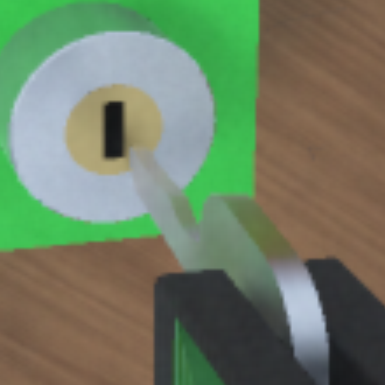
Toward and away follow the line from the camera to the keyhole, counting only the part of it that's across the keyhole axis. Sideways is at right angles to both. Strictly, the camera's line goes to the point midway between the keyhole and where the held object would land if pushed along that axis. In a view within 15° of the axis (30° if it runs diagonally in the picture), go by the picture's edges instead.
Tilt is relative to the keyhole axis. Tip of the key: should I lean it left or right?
Left.

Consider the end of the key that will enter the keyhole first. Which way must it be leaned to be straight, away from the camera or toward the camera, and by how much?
Toward the camera, 4.9°

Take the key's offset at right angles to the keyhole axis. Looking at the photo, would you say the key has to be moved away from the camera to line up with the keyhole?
No

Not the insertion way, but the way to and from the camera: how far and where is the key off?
3.9 mm too far from the camera
